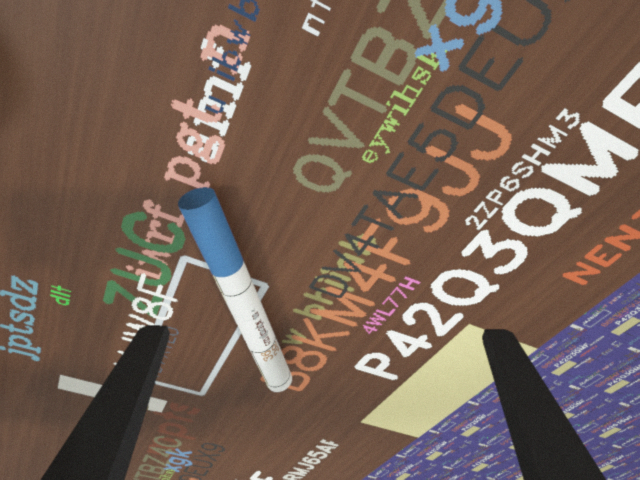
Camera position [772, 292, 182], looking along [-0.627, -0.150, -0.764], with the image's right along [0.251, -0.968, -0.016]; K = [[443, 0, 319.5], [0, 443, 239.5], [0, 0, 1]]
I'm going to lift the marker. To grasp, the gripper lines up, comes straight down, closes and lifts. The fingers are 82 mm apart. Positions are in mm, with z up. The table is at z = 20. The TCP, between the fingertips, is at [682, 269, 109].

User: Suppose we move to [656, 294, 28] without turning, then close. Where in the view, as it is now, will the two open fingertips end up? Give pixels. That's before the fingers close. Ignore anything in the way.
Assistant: [158, 205] and [349, 206]

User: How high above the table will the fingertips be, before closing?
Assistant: 8 mm

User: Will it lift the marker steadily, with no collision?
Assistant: Yes.
